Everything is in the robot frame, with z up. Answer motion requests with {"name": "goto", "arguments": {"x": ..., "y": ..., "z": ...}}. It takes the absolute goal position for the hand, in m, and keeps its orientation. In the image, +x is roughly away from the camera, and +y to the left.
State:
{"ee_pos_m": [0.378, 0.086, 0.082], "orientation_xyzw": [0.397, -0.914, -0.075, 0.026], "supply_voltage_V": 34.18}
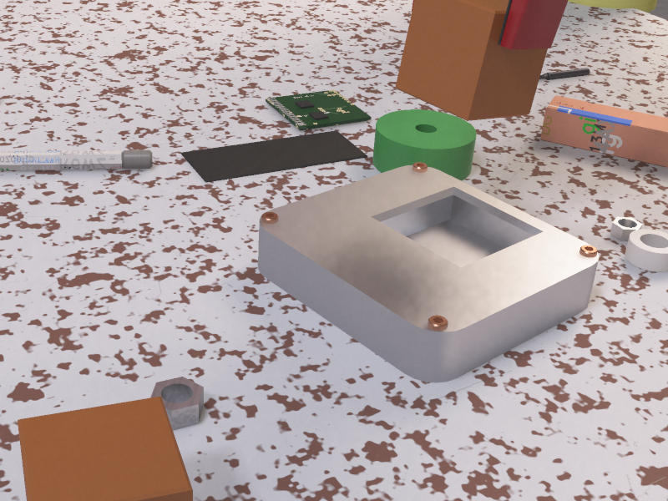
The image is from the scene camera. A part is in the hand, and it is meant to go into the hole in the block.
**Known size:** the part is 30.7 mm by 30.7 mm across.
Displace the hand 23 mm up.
{"name": "goto", "arguments": {"x": 0.378, "y": 0.086, "z": 0.105}}
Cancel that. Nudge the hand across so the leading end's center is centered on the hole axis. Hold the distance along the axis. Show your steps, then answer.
Now at [0.378, 0.086, 0.082]
Move by [-0.004, -0.003, 0.000]
x: 0.378 - 0.004 = 0.374
y: 0.086 - 0.003 = 0.083
z: 0.082 + 0.000 = 0.082
=> {"name": "goto", "arguments": {"x": 0.374, "y": 0.083, "z": 0.082}}
